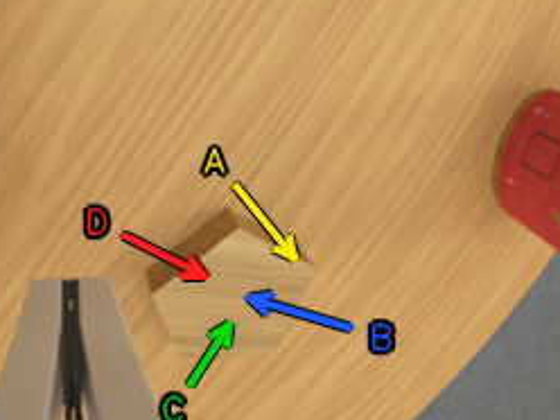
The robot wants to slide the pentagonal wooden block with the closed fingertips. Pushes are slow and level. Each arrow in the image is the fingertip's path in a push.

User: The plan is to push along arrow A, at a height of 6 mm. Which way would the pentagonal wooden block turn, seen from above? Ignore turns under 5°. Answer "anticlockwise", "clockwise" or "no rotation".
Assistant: clockwise
